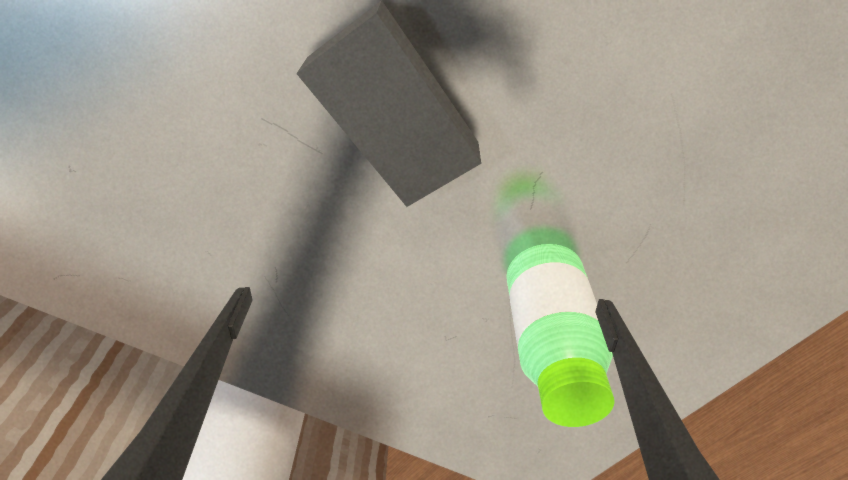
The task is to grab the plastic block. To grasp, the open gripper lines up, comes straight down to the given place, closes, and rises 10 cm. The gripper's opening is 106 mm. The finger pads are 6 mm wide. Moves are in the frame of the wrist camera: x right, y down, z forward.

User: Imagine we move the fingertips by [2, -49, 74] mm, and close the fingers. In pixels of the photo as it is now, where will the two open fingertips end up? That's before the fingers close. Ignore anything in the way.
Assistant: [309, 167] and [548, 175]

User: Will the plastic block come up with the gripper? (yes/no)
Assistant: no

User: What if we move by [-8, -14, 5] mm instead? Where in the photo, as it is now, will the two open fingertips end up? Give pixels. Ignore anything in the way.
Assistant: [230, 248] and [565, 259]

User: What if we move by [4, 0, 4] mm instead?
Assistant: [269, 291] and [605, 303]
